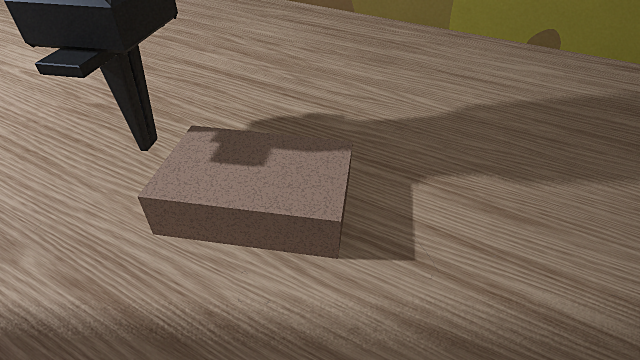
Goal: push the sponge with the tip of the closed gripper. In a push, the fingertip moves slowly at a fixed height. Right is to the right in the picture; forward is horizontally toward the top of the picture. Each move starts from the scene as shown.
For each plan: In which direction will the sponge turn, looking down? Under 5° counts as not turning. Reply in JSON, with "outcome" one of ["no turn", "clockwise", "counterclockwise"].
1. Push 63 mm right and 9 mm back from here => {"outcome": "clockwise"}
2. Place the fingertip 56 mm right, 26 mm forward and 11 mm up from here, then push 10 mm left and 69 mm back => {"outcome": "counterclockwise"}
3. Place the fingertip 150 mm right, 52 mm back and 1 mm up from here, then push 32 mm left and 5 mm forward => {"outcome": "no turn"}
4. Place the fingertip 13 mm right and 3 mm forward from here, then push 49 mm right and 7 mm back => {"outcome": "clockwise"}
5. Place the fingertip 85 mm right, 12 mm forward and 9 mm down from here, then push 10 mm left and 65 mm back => {"outcome": "no turn"}
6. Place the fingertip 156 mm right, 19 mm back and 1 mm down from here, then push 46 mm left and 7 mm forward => {"outcome": "counterclockwise"}
